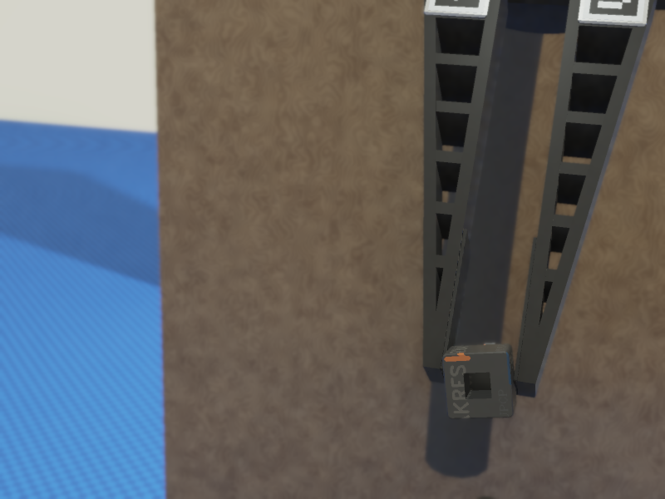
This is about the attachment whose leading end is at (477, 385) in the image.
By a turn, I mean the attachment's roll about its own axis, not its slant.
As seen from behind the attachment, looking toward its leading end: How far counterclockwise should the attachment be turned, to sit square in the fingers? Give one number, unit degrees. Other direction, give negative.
+11
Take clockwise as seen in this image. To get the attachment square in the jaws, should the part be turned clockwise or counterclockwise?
Clockwise
